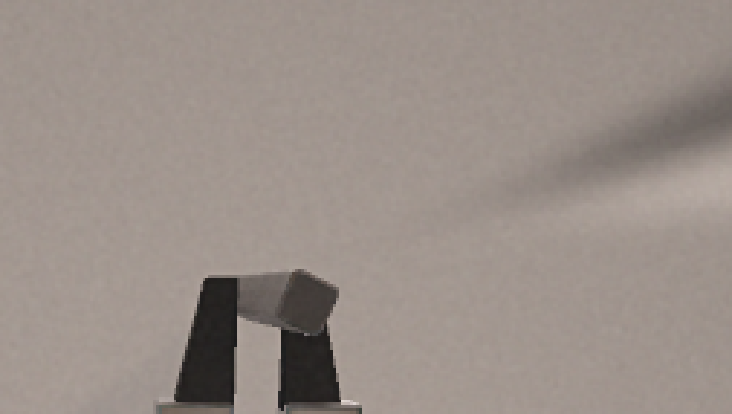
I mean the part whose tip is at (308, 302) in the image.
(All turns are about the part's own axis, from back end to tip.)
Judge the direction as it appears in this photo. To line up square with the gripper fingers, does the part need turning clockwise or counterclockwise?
counterclockwise

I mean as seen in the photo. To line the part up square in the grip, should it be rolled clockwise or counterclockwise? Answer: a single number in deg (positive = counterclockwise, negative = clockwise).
23
